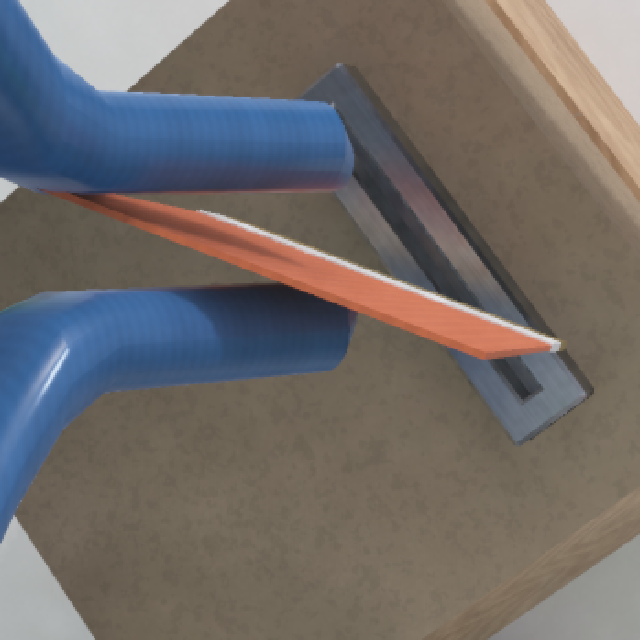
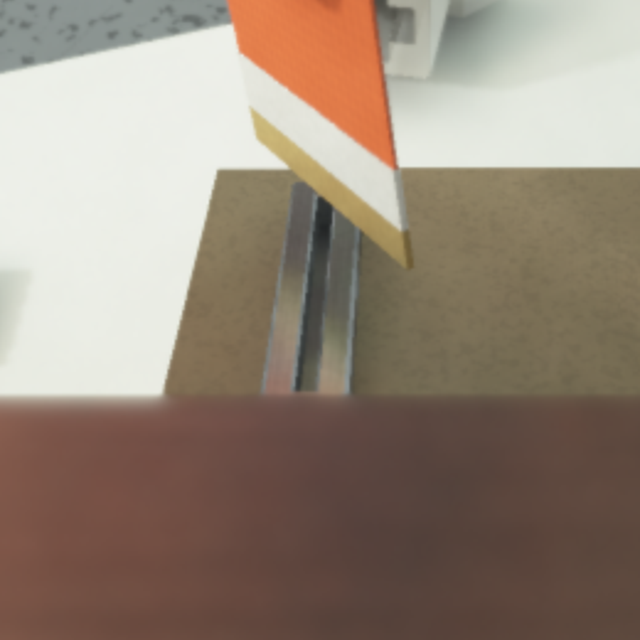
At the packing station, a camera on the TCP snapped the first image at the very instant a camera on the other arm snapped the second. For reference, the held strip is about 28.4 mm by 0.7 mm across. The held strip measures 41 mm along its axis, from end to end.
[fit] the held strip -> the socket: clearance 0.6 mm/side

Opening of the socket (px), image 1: (425, 251)
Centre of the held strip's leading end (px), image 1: (395, 282)
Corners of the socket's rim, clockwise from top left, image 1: (316, 120), (332, 107), (539, 388), (521, 401)
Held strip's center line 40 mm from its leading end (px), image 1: (245, 263)
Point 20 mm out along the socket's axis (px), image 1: (350, 257)
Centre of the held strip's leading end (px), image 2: (327, 197)
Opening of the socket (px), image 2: (316, 281)
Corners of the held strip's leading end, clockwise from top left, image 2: (258, 141), (264, 138), (411, 264), (404, 267)
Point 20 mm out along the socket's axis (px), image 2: (304, 99)
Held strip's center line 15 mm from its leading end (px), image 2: (301, 54)
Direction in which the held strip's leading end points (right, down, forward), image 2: [0.13, 0.83, 0.54]
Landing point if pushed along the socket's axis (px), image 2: (331, 270)
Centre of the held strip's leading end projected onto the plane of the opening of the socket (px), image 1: (425, 278)

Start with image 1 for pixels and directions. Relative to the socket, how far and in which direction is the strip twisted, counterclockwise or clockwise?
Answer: It's twisted 33° counterclockwise.

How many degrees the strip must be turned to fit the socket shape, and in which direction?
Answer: 33° clockwise

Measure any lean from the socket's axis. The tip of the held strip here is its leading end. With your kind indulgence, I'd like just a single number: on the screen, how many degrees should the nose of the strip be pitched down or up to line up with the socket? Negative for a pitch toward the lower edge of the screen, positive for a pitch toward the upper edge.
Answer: +3°

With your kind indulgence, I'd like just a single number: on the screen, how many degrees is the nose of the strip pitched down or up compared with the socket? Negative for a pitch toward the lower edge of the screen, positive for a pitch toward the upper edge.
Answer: -3°

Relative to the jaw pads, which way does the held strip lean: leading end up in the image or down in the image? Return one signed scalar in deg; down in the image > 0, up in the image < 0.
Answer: 3

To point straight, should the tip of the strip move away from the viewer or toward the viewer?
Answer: toward

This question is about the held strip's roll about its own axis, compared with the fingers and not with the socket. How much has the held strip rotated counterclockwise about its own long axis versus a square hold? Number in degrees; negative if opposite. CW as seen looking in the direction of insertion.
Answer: -21

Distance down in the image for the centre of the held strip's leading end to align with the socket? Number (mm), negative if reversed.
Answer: -2.2

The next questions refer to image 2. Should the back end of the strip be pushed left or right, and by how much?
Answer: Right, 6°

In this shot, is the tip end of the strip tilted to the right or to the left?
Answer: It's tilted to the right.

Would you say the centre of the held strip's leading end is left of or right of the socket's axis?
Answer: Right

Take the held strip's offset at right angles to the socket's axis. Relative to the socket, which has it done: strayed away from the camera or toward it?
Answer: away

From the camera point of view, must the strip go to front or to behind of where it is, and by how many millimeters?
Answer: To front, 1.6 mm
